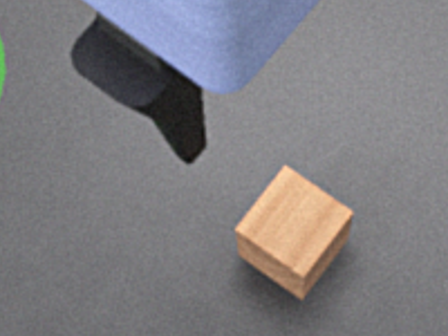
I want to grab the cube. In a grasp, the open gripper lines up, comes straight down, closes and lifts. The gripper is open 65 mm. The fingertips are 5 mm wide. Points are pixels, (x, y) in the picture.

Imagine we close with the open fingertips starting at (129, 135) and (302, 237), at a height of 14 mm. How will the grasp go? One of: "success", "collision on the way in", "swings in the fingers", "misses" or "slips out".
collision on the way in
